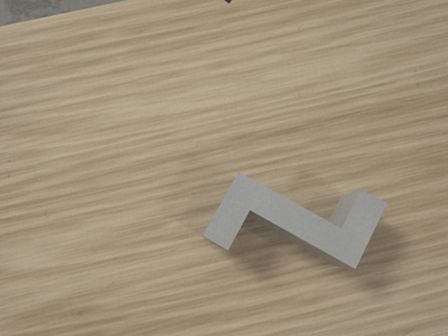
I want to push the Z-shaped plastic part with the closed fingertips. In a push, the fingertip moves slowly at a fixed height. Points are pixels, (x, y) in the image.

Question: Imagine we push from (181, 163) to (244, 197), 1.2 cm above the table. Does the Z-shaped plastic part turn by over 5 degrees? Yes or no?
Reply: No
